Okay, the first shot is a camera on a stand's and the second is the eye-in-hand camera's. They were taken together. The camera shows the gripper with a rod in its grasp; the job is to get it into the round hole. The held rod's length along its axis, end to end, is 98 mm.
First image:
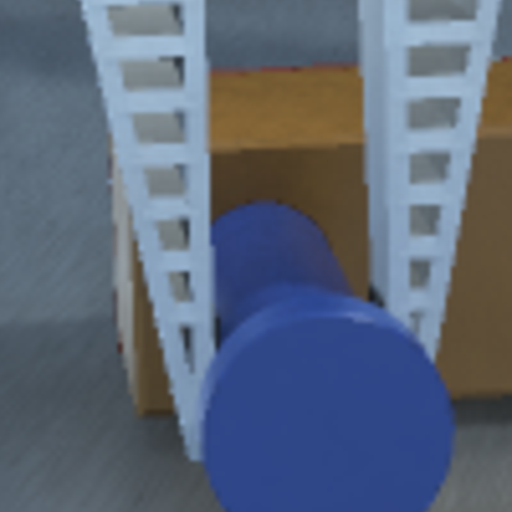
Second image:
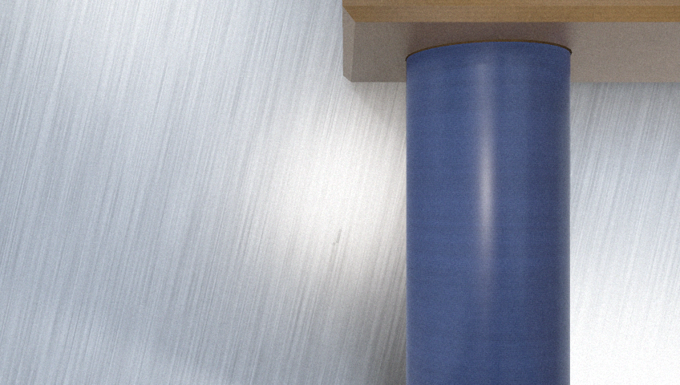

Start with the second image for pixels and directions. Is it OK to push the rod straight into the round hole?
Yes. It's lined up and straight, so slide it straight in.
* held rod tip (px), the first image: (262, 273)
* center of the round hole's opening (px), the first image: (262, 273)
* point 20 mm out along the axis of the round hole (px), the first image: (274, 301)
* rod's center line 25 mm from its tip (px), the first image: (277, 309)
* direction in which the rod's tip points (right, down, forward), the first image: [-0.14, -0.09, 0.99]
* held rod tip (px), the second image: (486, 59)
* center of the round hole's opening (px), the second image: (486, 57)
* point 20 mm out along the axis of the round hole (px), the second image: (486, 212)
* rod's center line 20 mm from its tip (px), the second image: (486, 213)
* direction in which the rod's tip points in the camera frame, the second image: [0.00, -1.00, -0.01]
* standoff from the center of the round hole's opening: 0.2 mm
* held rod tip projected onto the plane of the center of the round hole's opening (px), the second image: (486, 57)
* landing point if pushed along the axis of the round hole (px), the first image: (262, 273)

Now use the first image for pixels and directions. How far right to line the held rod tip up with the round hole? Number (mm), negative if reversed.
0.0
